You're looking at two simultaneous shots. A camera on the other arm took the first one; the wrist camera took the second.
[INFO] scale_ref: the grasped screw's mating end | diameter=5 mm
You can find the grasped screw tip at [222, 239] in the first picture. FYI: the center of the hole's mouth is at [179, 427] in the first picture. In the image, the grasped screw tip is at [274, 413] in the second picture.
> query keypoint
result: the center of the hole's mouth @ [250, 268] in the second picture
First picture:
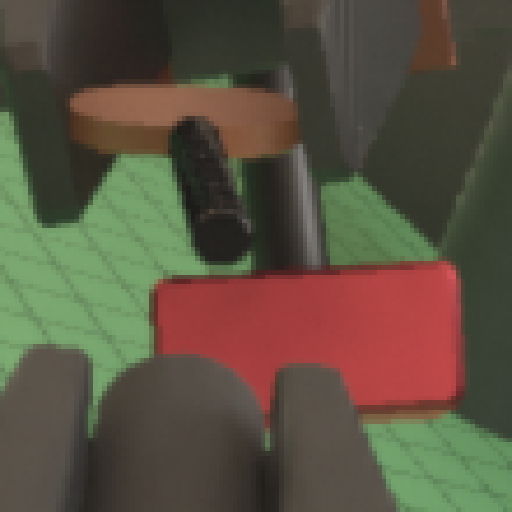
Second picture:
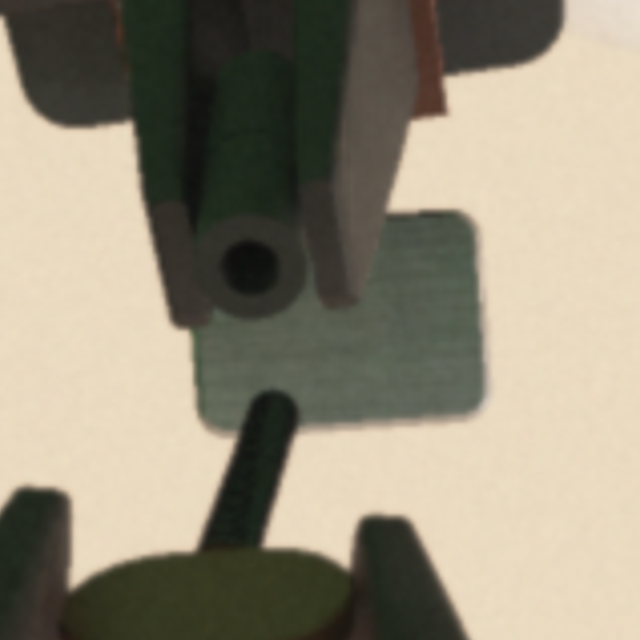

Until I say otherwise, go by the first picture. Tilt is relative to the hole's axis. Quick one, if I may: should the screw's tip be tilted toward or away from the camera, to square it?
Away
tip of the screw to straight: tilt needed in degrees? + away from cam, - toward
+7°
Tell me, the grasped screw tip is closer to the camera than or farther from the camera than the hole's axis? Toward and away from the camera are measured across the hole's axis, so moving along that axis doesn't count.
closer
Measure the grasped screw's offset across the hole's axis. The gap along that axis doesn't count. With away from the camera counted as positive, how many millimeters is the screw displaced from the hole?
-3 mm
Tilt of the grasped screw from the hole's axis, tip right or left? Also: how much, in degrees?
5° right
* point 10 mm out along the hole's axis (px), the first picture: [184, 360]
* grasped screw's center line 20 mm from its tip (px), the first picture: [202, 171]
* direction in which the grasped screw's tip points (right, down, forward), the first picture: [0.18, 0.37, -0.91]
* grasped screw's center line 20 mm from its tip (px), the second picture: [242, 508]
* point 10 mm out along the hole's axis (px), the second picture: [247, 313]
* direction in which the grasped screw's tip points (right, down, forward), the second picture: [0.06, -0.45, 0.89]
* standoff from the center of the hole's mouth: 24 mm
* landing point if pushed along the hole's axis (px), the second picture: [278, 296]
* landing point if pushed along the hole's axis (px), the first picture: [216, 385]
